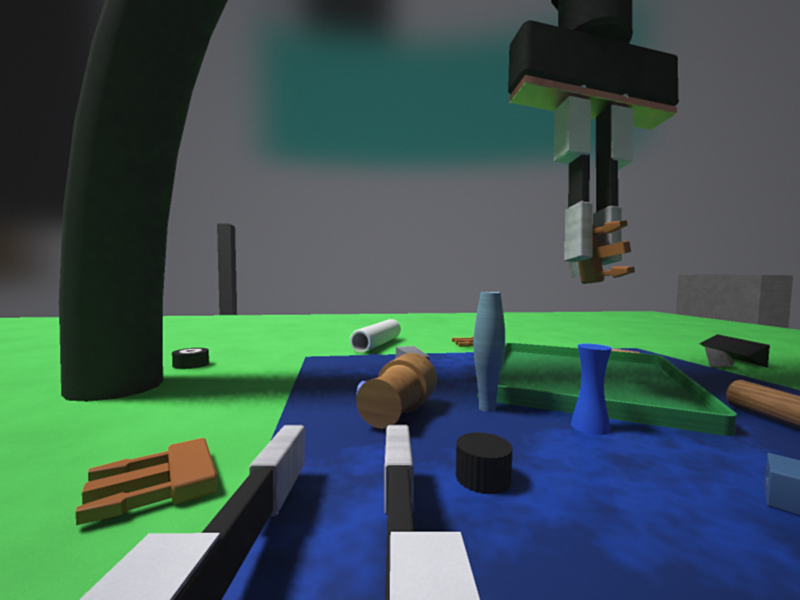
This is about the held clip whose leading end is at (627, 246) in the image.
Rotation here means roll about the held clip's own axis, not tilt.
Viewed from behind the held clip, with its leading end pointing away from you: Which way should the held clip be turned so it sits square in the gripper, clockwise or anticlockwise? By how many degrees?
anticlockwise, 14°
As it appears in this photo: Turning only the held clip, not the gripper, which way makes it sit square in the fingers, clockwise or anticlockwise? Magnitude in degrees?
clockwise, 14°
